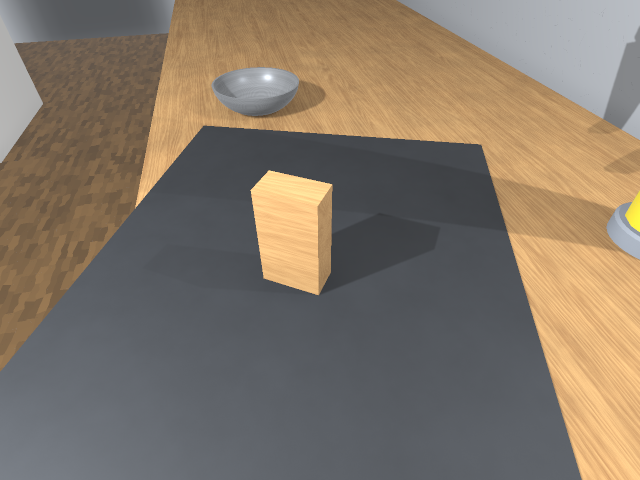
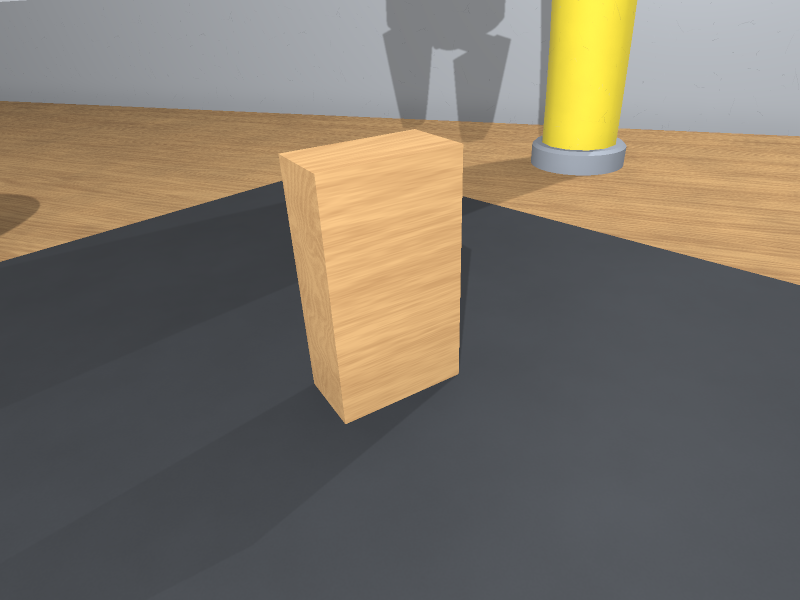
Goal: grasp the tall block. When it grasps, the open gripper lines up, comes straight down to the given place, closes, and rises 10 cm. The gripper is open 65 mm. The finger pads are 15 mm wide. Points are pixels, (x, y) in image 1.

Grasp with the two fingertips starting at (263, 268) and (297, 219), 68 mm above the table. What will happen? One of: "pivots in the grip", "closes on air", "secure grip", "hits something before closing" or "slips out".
hits something before closing
